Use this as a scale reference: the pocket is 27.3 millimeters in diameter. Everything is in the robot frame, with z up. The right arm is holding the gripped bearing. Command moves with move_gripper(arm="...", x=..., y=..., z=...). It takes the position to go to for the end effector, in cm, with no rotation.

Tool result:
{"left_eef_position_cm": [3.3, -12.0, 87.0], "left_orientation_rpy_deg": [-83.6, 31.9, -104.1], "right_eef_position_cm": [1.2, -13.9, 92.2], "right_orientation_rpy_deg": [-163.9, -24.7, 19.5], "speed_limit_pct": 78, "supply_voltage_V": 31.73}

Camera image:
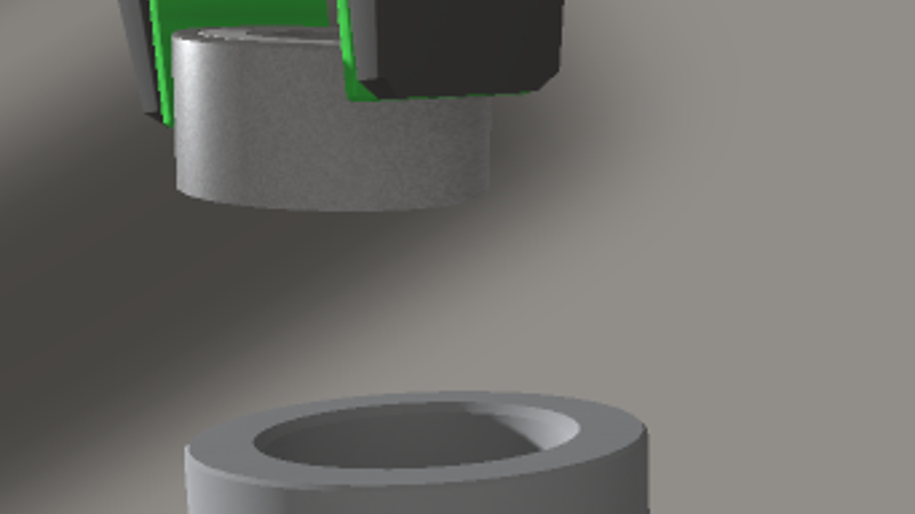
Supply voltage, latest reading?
31.73 V
